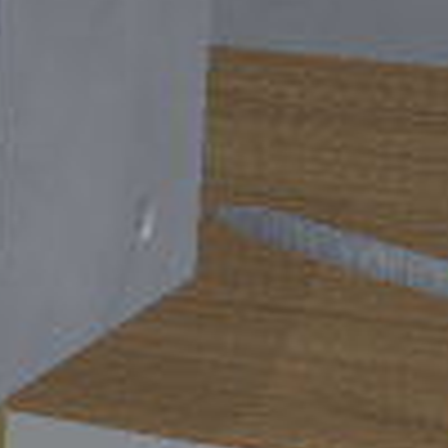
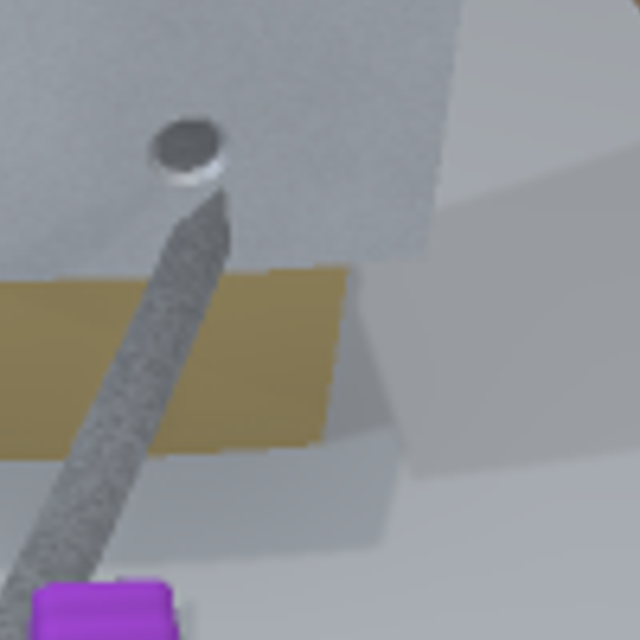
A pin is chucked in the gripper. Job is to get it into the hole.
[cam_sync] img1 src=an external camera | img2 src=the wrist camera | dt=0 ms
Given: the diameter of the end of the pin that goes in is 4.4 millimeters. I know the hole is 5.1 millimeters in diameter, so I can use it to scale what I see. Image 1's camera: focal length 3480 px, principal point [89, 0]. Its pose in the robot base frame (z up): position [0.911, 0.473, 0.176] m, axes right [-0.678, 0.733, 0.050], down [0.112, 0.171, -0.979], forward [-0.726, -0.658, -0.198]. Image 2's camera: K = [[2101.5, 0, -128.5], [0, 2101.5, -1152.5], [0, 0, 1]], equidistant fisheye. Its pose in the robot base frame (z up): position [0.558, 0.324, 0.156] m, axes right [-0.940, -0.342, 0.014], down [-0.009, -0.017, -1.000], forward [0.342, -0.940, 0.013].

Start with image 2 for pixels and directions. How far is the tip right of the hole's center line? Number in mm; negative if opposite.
1.5

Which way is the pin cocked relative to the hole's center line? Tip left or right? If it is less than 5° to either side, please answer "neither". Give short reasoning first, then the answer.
Tip at [221, 192]
30 mm back along its center line: [109, 450]
If it were straight, that would be at [289, 457]
The difference has a component of 173.9 px left
At about 16.75 px/mm, that's 173.9 / 16.75 = 10.4 mm
Its back end leans asin(10.4 / 30) = 20° that way, so its tip points right
Final answer: right

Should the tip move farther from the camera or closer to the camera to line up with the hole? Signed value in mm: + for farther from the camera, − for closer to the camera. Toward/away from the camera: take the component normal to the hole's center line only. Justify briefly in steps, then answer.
Image 2: tip at [221, 192], hole at [189, 152]
Image 1: tip at [210, 210], hole at [144, 218]
Let g be the gap along the axis, d the offset away from image 2's camera, and s the offset to the right in image 2
s ≈ 1.5 mm
In image 2 it looks 3.6 mm out along the axis: 0.59 g + 0.81 d - 0.01 s = 3.6
In image 1 it looks 8.3 mm out along the axis: 0.94 g + 0.18 d + 0.3 s = 8.3
Solving: g = 8.7 mm, d = -1.9 mm
Final answer: 1.9
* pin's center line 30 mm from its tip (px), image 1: [391, 263]
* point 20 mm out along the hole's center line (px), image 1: [289, 241]
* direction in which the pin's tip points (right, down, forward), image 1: [-0.72, -0.18, 0.67]
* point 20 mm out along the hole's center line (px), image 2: [227, 307]
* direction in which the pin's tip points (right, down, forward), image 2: [0.36, 0.01, 0.93]
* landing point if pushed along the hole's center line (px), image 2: [204, 129]
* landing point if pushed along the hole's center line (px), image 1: [148, 200]
